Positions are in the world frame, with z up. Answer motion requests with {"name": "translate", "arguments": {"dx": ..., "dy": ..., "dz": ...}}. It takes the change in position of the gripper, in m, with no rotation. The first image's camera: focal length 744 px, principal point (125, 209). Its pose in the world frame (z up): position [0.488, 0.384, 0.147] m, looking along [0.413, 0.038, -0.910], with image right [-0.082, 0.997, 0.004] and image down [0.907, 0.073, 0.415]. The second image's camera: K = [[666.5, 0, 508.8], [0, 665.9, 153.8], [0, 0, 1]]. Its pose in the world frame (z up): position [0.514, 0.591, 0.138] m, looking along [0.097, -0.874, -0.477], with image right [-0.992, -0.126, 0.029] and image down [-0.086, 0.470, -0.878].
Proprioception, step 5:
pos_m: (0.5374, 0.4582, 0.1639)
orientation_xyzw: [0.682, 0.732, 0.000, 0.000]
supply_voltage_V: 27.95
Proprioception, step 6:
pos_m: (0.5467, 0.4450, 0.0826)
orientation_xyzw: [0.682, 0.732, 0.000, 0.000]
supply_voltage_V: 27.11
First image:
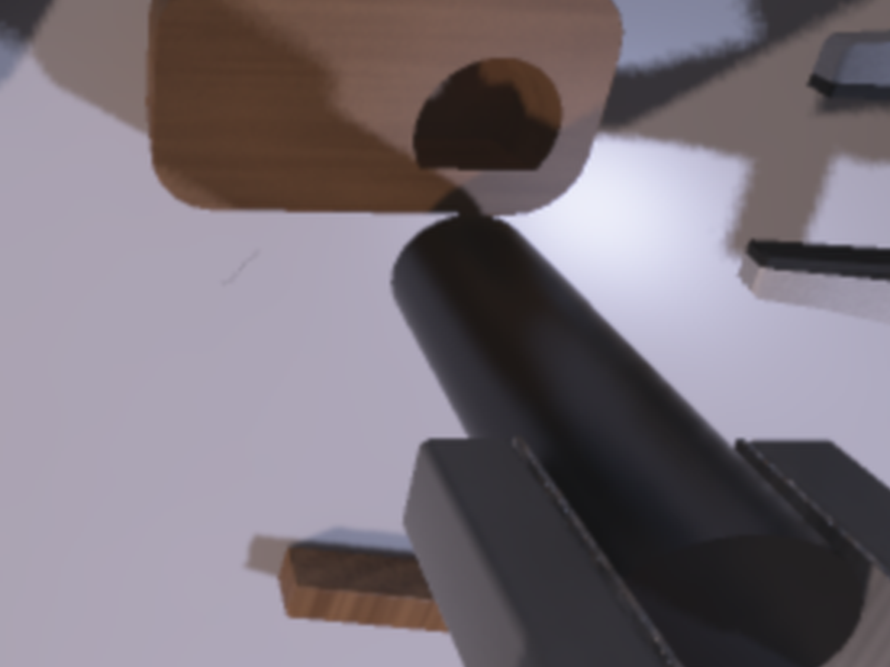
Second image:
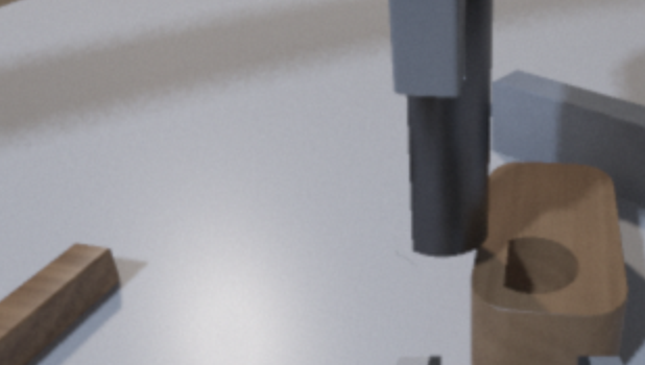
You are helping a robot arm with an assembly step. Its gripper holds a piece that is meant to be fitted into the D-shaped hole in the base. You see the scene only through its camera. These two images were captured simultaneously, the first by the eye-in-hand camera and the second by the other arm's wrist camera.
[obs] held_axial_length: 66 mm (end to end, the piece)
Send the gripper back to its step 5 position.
{"name": "translate", "arguments": {"dx": -0.0093, "dy": 0.0132, "dz": 0.0813}}
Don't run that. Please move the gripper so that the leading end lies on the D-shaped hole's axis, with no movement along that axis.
{"name": "translate", "arguments": {"dx": -0.0243, "dy": 0.0008, "dz": 0.0000}}
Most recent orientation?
[0.682, 0.732, 0.000, 0.000]
